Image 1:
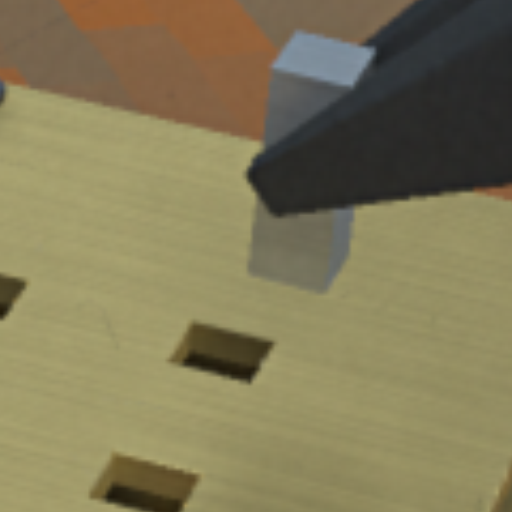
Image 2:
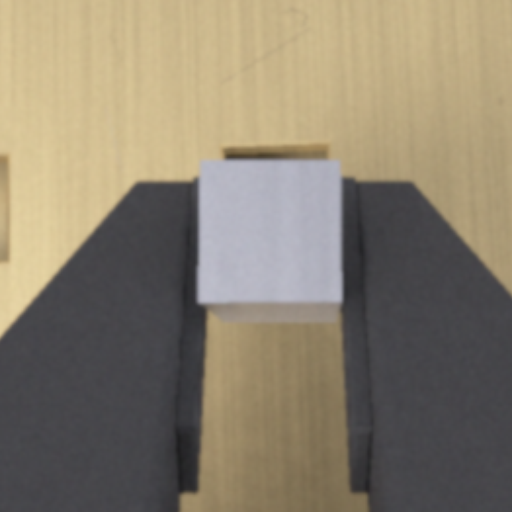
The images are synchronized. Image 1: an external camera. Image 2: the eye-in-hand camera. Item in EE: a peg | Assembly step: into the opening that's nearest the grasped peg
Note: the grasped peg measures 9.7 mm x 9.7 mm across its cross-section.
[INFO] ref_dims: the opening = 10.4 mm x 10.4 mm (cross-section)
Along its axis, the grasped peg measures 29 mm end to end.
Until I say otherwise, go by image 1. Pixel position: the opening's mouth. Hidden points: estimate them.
(221, 350)
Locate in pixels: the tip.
(297, 265)
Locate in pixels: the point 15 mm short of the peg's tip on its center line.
(311, 159)
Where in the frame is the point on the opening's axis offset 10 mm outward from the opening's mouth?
(230, 281)
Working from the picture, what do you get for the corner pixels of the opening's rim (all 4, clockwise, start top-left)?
(192, 320), (274, 340), (250, 382), (168, 361)
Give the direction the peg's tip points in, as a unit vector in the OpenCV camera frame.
[-0.02, 0.87, 0.50]
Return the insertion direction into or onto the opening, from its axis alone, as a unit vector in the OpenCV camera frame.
[-0.03, 0.87, 0.49]
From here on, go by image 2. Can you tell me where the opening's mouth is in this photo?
(277, 197)
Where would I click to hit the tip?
(279, 266)
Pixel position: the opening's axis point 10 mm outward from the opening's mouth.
(276, 182)
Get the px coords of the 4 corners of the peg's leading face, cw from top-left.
(224, 211), (334, 210), (335, 322), (224, 322)
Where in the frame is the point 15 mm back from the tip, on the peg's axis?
(275, 249)
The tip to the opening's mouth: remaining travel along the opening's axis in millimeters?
15 mm
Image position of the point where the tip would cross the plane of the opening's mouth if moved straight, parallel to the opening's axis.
(280, 278)
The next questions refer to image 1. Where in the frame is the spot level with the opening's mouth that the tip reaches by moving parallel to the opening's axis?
(284, 366)
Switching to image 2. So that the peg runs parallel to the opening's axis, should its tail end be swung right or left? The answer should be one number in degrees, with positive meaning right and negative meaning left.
1.0
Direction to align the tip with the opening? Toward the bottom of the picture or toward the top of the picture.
up
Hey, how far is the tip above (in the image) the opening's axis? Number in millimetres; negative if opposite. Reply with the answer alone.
-8
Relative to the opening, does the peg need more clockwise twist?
No.
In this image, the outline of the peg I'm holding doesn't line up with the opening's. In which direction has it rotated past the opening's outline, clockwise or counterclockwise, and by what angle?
Clockwise, 2.0°.
